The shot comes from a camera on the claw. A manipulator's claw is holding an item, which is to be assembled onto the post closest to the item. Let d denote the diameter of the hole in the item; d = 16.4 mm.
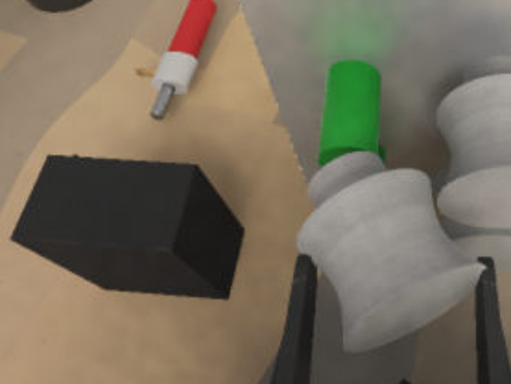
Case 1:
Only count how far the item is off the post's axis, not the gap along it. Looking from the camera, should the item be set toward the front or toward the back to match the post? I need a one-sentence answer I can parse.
It should be set toward the back.
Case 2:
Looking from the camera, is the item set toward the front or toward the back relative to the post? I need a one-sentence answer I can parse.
It is set toward the front.
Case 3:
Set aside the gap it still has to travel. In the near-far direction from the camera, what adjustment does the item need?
Move it farther from the camera.
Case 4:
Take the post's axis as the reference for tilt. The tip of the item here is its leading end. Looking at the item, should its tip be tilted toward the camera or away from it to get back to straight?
toward
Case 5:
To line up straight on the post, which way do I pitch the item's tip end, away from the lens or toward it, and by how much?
Toward the lens, 6°
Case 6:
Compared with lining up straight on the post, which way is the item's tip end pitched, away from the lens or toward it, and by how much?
Away from the lens, 6°
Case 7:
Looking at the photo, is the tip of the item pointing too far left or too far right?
It's pointing too far left.
